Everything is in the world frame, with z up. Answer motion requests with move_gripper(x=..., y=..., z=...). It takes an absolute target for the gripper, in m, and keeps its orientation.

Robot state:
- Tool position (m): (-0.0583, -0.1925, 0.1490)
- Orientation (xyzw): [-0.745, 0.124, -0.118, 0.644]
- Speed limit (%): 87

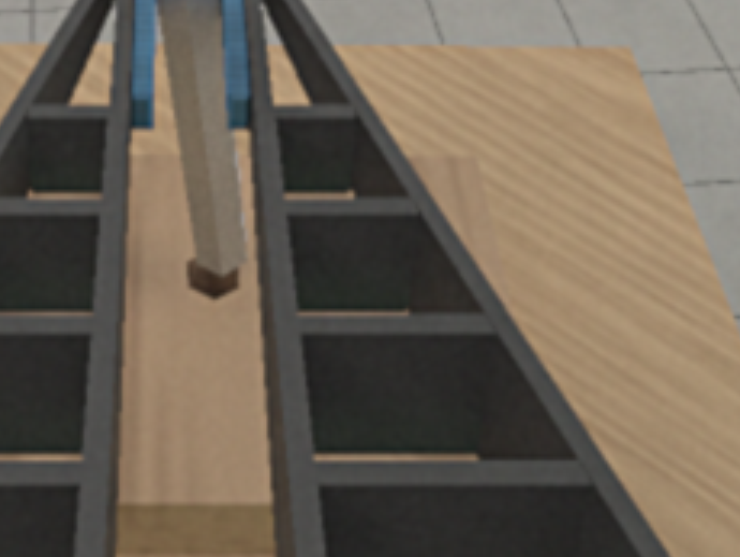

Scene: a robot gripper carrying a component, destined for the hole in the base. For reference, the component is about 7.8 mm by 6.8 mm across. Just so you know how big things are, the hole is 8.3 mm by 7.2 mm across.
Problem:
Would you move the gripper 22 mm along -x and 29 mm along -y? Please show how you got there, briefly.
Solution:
Now at (-0.0583, -0.1925, 0.1490)
Move by (-0.0220, -0.0290, 0.0000)
x: -0.0583 - 0.0220 = -0.0803
y: -0.1925 - 0.0290 = -0.2215
z: 0.1490 + 0.0000 = 0.1490
Answer: move_gripper(x=-0.0803, y=-0.2215, z=0.1490)
